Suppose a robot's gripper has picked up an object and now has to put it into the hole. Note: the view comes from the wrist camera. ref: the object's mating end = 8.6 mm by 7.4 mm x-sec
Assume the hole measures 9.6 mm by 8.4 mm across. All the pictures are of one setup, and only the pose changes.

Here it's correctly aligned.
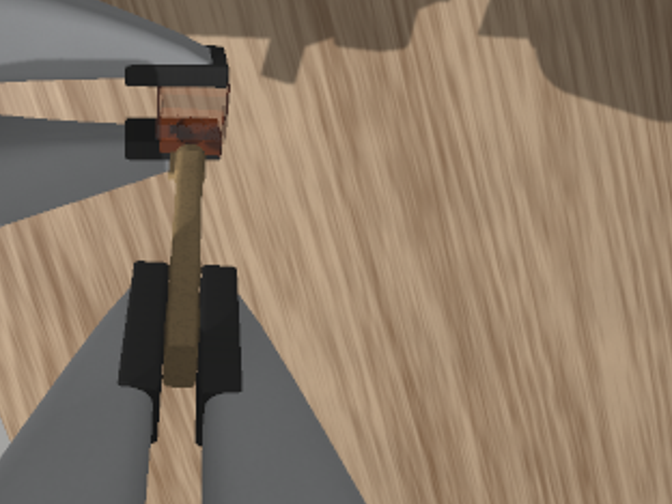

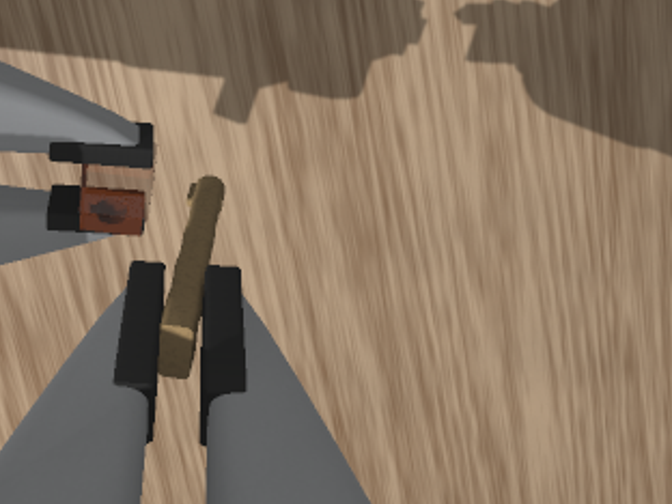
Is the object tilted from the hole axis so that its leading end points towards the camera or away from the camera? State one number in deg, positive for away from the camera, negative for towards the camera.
11
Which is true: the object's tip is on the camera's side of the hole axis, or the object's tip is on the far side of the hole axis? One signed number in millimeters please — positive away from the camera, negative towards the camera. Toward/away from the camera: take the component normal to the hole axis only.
-11.4
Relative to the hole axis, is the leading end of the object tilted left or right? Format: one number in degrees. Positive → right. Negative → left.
7
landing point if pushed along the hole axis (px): (210, 186)

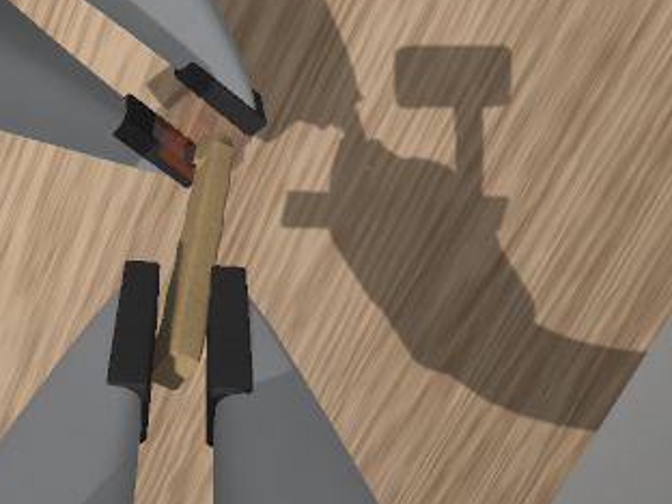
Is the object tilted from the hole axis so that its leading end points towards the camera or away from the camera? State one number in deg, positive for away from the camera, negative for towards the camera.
-4
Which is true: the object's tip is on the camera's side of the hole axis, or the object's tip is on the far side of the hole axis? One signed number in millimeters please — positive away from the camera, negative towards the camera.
-4.0
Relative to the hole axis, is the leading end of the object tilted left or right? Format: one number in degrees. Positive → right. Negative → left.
7
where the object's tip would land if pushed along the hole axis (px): (218, 143)
